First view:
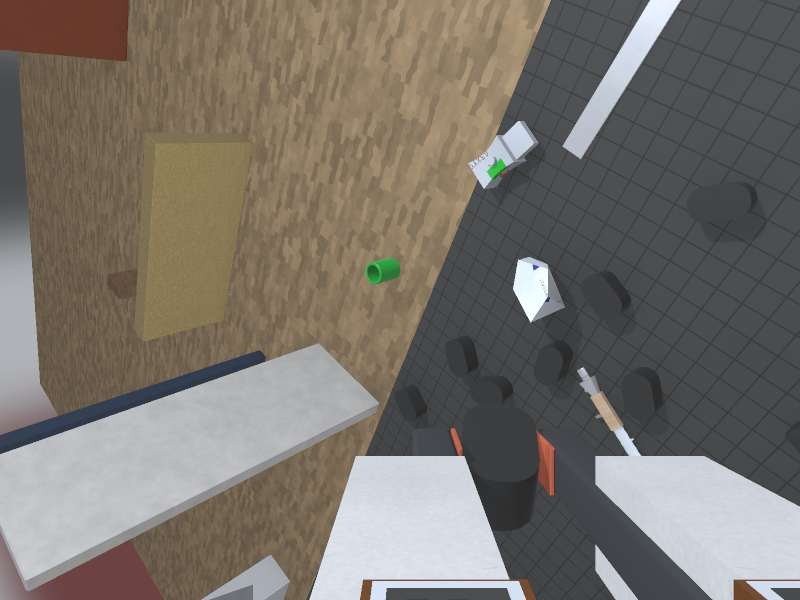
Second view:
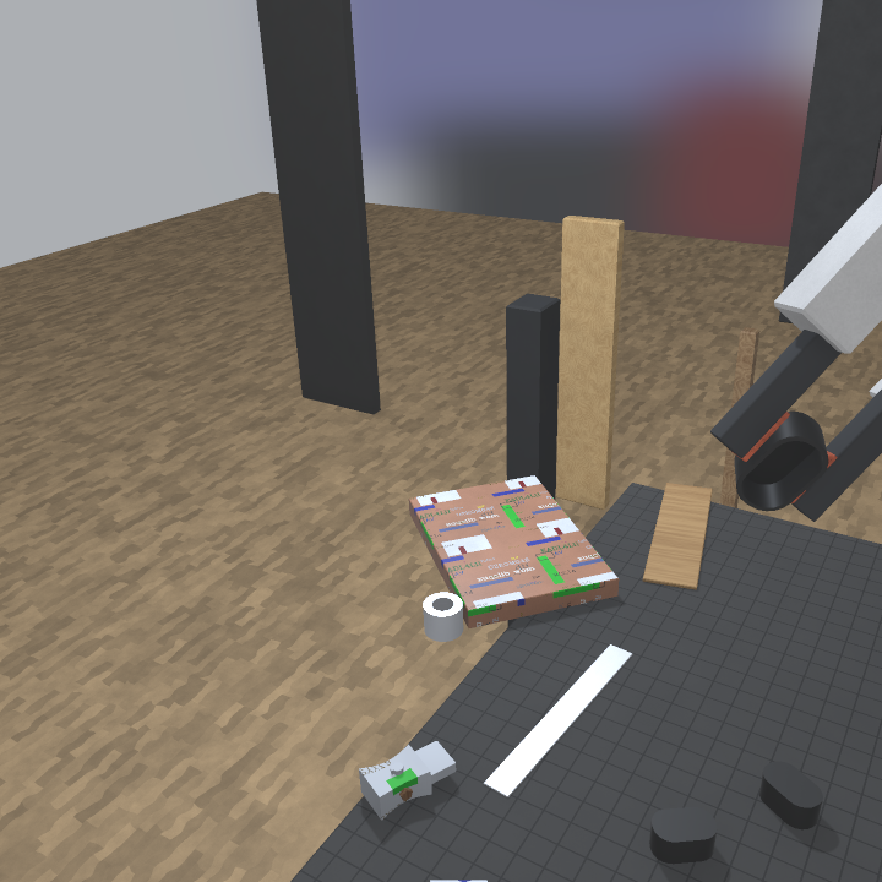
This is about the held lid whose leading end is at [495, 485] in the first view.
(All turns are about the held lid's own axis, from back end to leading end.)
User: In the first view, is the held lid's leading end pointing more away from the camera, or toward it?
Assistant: away

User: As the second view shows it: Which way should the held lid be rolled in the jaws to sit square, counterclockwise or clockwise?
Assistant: clockwise

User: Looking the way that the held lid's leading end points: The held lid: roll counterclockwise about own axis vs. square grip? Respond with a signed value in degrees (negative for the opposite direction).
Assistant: -8
